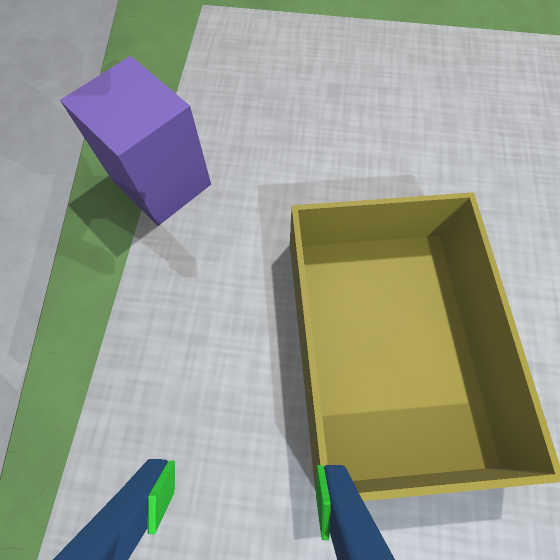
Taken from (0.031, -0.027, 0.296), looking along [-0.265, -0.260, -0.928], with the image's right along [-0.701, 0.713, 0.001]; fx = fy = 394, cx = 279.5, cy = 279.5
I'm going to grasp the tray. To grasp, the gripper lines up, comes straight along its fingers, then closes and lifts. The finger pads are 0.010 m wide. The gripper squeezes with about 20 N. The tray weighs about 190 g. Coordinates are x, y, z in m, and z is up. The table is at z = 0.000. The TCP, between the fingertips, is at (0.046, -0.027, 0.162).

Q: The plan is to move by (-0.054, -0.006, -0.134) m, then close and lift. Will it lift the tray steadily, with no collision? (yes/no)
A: yes

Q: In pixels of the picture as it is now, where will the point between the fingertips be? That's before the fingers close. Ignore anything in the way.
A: (314, 386)

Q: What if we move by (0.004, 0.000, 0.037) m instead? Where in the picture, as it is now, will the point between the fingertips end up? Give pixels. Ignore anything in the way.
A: (219, 508)

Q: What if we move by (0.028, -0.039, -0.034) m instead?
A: (131, 448)
